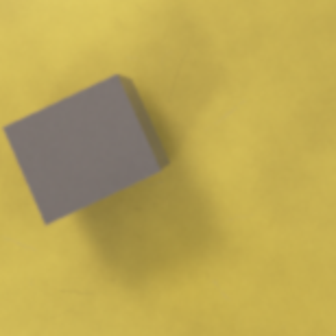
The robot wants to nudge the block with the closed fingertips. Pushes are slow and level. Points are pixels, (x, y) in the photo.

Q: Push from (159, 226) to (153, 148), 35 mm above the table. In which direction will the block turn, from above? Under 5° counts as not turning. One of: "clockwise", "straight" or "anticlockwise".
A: anticlockwise
